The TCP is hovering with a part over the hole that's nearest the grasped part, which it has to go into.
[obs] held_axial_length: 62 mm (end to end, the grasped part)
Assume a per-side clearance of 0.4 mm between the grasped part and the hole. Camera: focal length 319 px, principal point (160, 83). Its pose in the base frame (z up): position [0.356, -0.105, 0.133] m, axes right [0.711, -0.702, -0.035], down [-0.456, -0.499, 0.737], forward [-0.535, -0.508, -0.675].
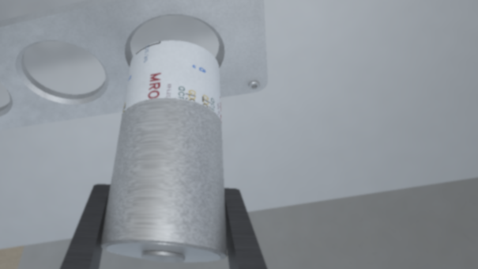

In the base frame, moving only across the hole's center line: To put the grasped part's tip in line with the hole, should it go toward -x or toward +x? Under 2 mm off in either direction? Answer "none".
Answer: +x

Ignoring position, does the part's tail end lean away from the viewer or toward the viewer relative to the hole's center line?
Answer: Away

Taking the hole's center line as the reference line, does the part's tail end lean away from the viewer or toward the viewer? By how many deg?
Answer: Away, 7°

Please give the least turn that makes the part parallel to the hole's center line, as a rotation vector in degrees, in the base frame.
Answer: [-3, 7, 0]

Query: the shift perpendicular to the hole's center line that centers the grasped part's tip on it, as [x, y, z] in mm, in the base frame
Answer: [2.5, 2.7, 0.0]

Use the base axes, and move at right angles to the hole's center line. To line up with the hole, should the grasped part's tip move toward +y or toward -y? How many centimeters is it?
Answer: +y, 0.27 cm

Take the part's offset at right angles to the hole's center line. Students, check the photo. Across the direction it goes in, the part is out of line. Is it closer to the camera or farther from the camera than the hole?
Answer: Farther

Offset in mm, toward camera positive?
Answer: -3.7 mm
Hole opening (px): (174, 55)
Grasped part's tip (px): (174, 70)
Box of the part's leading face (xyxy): [130, 39, 219, 94]
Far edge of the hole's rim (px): (174, 85)
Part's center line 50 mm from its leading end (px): (165, 210)
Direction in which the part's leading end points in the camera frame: [0.07, -0.81, 0.58]
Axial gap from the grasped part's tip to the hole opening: 0.40 cm
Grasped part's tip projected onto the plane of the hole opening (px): (174, 62)
